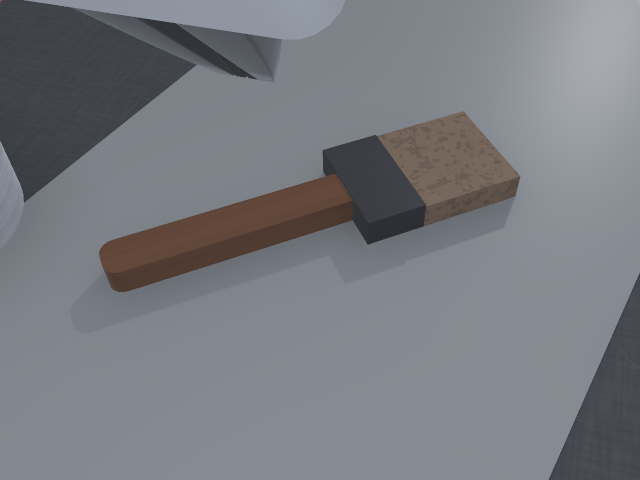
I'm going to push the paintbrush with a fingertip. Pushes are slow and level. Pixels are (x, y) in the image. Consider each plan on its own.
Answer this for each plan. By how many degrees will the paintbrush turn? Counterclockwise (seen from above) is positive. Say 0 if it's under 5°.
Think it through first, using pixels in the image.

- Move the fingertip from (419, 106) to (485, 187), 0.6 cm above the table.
Center of mass: (348, 195)
Looking along the push, its line passes 5.6 cm left of the center of mass.
Pushing on the left turns it clockwise.
Answer: -29

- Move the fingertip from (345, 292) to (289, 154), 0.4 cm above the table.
Center of mass: (348, 195)
Looking along the push, its line passes 1.7 cm left of the center of mass.
Pushing on the left turns it clockwise.
Answer: -35

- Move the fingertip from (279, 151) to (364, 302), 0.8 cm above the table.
Center of mass: (348, 195)
Looking along the push, its line passes 1.8 cm right of the center of mass.
Pushing on the right turns it counterclockwise.
Answer: 49

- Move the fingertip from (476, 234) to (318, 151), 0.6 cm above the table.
Center of mass: (348, 195)
Looking along the push, its line passes 1.5 cm right of the center of mass.
Pushing on the right turns it counterclockwise.
Answer: 29

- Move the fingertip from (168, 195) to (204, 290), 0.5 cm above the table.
Center of mass: (348, 195)
Looking along the push, its line passes 7.1 cm right of the center of mass.
Pushing on the right turns it counterclockwise.
Answer: 24

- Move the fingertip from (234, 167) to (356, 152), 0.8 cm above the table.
Center of mass: (348, 195)
Looking along the push, its line passes 2.4 cm left of the center of mass.
Pushing on the left turns it clockwise.
Answer: -10

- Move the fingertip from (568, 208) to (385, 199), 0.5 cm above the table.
Center of mass: (348, 195)
Looking along the push, its line passes 0.1 cm left of the center of mass.
The fingertip meets that side 62° from head-on, so it slides along it, and the force ends up right of the center of mass.
That turns it counterclockwise.
Answer: 11

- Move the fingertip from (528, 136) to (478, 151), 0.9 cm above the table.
Center of mass: (348, 195)
The line of the push goes through the center of mass.
That leaves almost no lever to turn it.
Answer: 0
